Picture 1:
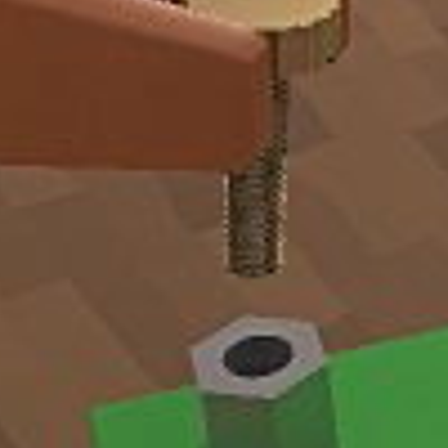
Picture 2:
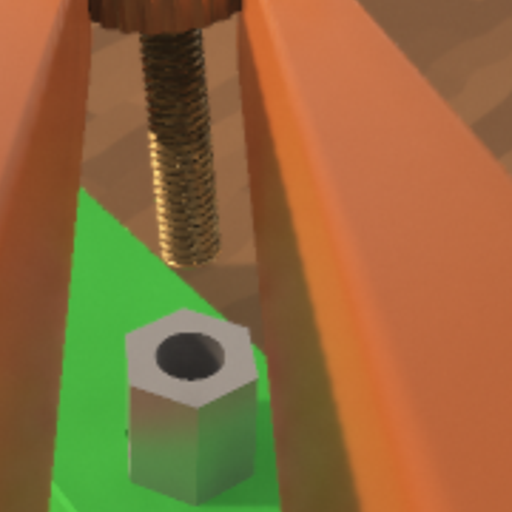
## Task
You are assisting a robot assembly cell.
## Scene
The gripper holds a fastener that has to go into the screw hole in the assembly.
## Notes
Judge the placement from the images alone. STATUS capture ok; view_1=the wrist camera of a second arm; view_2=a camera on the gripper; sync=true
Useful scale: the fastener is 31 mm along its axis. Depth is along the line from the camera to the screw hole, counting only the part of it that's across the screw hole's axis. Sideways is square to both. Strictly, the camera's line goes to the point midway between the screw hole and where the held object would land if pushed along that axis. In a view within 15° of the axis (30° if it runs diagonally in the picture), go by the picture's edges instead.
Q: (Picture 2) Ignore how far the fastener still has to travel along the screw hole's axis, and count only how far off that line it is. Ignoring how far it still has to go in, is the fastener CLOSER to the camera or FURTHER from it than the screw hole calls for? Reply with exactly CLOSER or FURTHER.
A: FURTHER
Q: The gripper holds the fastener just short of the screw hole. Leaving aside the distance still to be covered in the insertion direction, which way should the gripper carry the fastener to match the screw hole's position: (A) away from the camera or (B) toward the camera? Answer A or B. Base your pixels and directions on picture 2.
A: B
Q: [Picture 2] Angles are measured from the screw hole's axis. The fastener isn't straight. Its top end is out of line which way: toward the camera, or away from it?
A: away
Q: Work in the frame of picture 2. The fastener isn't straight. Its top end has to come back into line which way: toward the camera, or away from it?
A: toward
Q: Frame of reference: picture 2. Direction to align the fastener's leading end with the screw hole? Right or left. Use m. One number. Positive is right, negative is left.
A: 0.000
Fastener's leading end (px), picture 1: [252, 265]
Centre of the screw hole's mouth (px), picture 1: [258, 356]
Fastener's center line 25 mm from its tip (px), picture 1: [259, 47]
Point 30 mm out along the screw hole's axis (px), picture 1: [222, 112]
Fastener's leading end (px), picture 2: [191, 253]
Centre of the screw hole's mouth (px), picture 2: [190, 355]
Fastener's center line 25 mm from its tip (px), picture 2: [168, 11]
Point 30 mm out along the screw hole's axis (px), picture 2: [192, 94]
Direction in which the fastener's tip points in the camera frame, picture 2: [0.09, 0.94, 0.32]
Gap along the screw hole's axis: 0.012 m
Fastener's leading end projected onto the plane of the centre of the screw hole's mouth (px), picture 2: [190, 349]
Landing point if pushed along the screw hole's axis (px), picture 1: [266, 357]
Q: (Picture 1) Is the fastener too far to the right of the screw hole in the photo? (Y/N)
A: Y
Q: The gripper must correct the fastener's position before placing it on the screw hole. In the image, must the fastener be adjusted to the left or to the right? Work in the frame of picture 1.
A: To the left
